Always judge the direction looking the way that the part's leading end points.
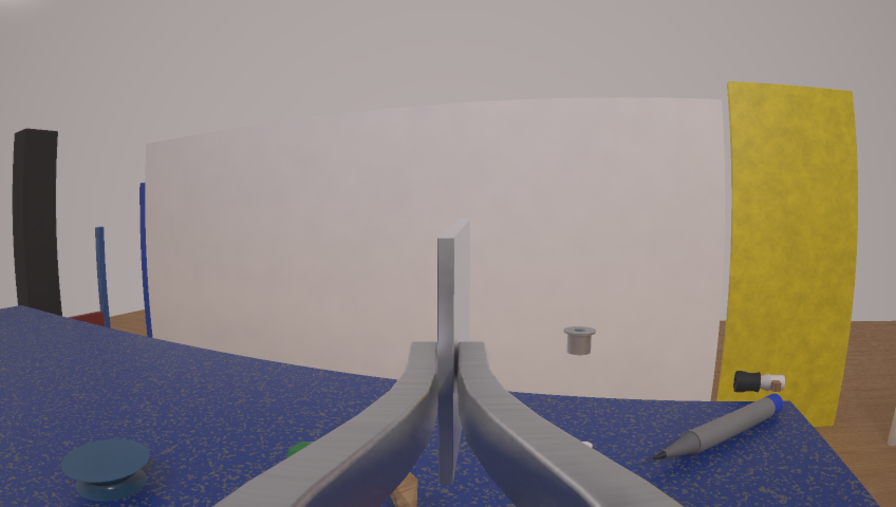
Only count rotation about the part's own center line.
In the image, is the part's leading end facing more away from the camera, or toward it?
away
